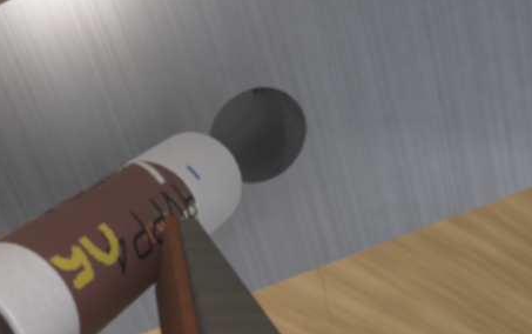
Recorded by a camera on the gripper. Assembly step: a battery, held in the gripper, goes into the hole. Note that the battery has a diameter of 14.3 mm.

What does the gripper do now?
Tilt the battery's tail end 35° right and 4° up in the image, pivoting on its leading end. Shift the battery 12 mm right and 4 mm up in the image. Then guide it straight in.

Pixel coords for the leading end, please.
[194, 180]

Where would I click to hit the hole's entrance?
[257, 136]

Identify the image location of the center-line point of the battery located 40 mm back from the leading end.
[31, 299]

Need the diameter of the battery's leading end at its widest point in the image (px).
99 px

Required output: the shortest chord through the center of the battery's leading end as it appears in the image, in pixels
88 px

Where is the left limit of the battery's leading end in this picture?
[150, 170]

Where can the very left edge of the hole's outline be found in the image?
[209, 136]

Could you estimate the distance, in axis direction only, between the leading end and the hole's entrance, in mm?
12 mm

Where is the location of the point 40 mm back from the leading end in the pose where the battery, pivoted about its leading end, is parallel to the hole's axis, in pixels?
[277, 312]

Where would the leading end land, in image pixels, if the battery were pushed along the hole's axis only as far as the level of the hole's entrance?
[180, 158]

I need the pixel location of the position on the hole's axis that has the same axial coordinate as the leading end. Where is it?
[279, 156]

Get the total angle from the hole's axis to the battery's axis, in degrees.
35°
